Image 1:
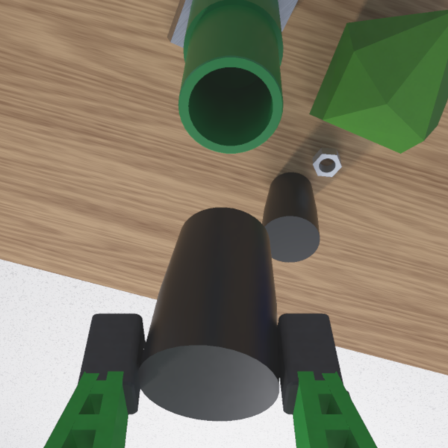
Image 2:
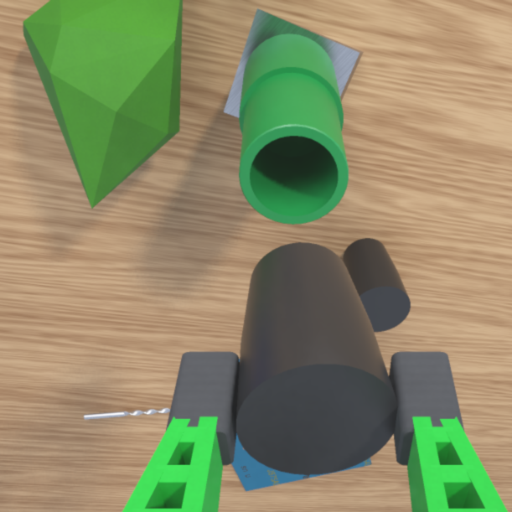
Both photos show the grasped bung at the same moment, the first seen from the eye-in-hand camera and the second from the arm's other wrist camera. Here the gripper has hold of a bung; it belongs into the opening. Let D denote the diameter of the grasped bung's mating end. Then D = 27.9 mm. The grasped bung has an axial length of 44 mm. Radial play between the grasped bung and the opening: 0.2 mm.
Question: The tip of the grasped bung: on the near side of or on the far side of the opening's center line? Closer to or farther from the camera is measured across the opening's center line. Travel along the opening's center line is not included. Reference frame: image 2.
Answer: near side
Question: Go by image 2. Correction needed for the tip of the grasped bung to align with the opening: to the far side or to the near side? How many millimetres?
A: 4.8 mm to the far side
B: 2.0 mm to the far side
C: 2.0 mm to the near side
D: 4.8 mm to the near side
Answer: A
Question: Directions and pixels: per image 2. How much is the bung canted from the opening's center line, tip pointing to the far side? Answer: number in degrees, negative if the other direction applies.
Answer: 2
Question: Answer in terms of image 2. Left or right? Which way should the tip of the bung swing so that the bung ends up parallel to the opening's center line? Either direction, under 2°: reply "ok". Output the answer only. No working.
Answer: right
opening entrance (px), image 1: (230, 108)
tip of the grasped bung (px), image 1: (224, 242)
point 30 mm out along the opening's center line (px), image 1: (228, 158)
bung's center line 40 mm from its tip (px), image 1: (209, 372)
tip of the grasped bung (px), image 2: (299, 285)
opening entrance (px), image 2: (294, 177)
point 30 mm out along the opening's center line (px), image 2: (296, 229)
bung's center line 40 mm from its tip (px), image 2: (316, 409)
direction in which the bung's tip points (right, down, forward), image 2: [-0.10, -0.62, 0.77]
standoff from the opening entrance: 61.8 mm
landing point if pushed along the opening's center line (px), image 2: (294, 164)
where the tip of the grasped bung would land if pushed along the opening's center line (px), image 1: (229, 121)
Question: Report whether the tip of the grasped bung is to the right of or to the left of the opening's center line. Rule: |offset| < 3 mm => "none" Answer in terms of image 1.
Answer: none
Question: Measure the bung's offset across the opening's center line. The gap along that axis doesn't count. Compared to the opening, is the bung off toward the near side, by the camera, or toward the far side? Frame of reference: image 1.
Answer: Toward the far side, 4.8 mm.
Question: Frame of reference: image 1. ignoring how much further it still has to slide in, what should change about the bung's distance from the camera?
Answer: make it closer
